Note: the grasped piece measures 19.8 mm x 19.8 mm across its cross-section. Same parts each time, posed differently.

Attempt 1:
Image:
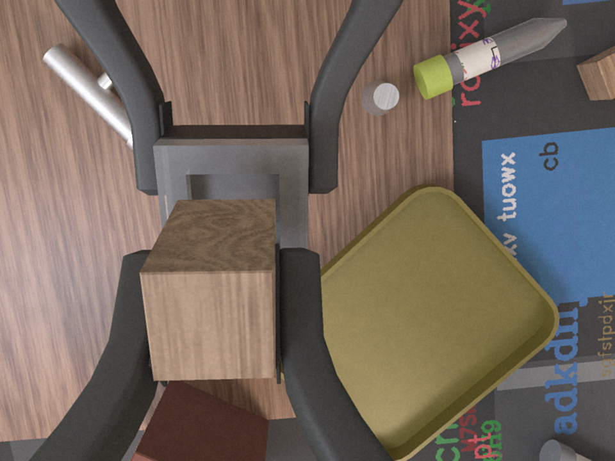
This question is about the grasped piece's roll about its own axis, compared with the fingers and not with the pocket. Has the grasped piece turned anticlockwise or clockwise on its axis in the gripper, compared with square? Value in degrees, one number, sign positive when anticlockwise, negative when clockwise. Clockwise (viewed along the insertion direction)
0

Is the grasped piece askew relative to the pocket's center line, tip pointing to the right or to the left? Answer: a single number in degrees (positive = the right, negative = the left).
0

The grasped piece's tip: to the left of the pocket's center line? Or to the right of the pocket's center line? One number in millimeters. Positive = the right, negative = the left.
0.0
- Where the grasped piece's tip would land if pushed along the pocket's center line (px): (234, 217)
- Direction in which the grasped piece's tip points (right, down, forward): [-0.04, -0.39, 0.92]

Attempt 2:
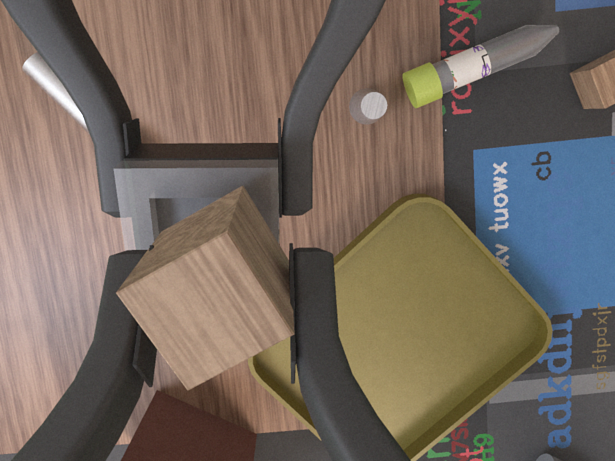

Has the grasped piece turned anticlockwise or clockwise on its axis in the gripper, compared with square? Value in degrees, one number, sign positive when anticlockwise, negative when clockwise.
29

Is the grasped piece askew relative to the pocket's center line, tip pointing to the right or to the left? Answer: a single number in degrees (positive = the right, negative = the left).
2

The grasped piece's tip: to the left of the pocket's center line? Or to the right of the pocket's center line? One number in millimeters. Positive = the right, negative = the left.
5.6
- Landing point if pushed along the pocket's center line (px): (230, 233)
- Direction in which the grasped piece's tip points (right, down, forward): [-0.04, -0.29, 0.96]

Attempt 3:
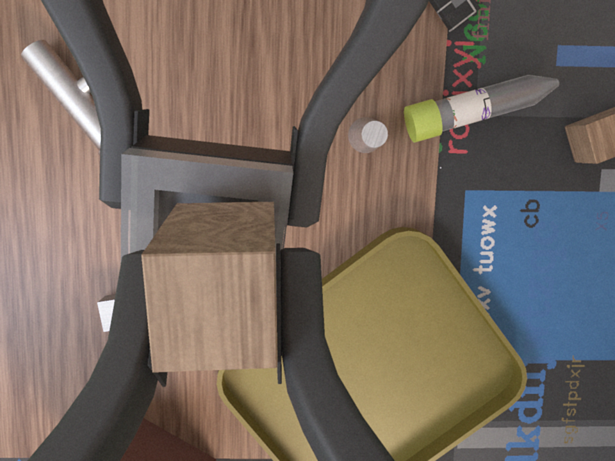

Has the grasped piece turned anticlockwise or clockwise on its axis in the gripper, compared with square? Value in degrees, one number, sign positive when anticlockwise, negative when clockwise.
0

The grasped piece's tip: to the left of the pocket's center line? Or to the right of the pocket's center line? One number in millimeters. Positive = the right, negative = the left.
5.2
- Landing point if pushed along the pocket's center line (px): (228, 244)
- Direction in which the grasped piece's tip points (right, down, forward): [-0.07, -0.29, 0.96]

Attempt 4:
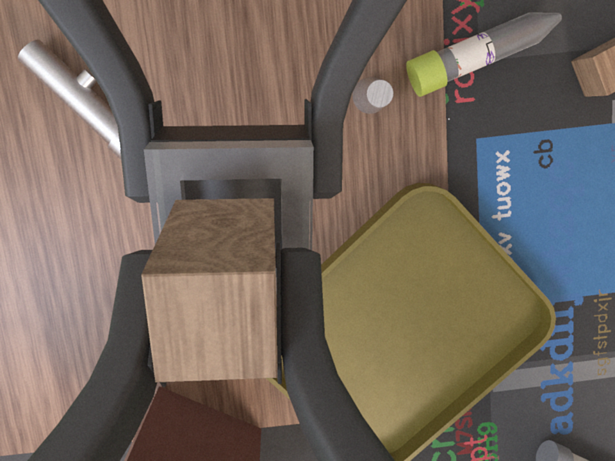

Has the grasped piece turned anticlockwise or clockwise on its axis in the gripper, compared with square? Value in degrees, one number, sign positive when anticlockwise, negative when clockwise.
0

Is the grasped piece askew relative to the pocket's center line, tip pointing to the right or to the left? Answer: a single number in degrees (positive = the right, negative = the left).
1

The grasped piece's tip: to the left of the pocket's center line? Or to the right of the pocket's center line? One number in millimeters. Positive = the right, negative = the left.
-0.9
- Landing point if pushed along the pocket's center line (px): (228, 233)
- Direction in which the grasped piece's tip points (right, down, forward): [-0.07, -0.40, 0.91]

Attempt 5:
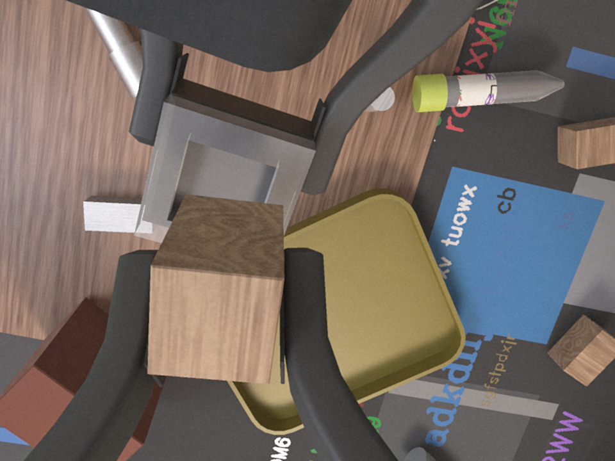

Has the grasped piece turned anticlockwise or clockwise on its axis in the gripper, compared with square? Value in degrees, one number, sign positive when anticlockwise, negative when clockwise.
-8

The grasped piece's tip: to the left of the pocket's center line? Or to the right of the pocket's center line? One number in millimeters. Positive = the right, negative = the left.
4.4
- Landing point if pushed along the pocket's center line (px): (237, 208)
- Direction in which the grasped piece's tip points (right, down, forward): [-0.04, -0.39, 0.92]

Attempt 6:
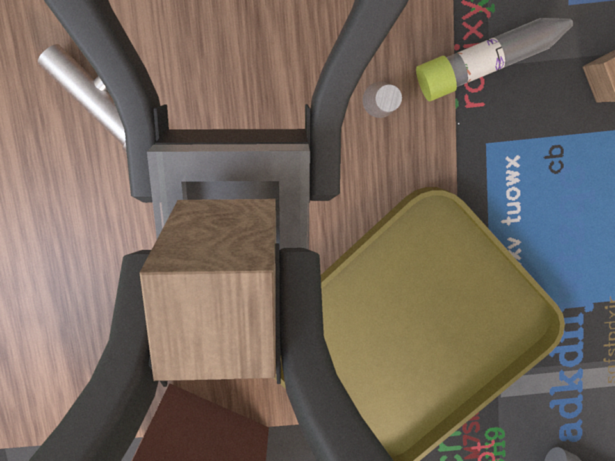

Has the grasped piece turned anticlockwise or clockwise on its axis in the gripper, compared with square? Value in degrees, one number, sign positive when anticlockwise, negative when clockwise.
0

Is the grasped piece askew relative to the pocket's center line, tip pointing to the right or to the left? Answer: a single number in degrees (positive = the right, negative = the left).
0

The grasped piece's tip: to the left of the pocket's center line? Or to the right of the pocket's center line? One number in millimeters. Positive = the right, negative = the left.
0.1
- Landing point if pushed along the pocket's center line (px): (232, 226)
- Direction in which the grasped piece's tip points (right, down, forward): [-0.04, -0.39, 0.92]

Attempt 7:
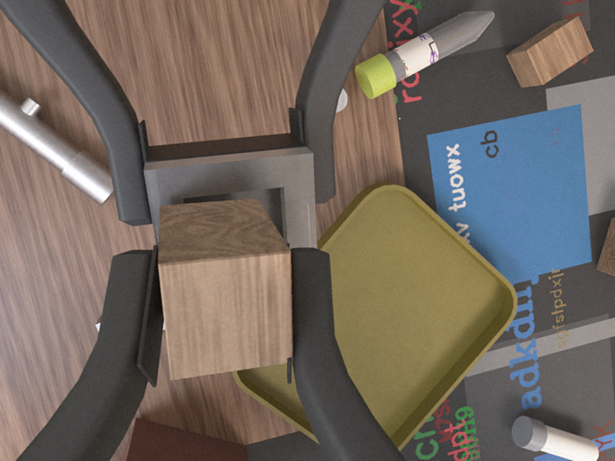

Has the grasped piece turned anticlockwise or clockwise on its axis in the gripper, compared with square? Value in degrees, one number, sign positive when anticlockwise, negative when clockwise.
1

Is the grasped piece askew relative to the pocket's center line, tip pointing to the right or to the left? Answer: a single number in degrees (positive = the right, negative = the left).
-2

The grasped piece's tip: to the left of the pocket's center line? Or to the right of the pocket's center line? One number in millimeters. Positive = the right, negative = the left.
-5.8
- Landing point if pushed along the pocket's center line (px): (211, 242)
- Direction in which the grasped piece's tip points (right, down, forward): [-0.24, -0.31, 0.92]

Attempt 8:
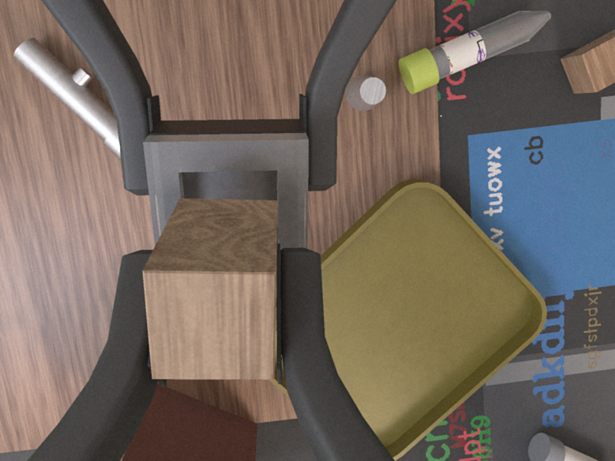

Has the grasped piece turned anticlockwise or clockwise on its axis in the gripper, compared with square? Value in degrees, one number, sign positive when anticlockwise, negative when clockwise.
-2

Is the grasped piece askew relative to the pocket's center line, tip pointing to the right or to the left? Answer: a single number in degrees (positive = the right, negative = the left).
3

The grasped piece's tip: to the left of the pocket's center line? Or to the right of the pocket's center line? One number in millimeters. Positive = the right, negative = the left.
0.3
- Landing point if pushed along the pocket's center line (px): (231, 227)
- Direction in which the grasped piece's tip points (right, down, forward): [-0.04, -0.39, 0.92]
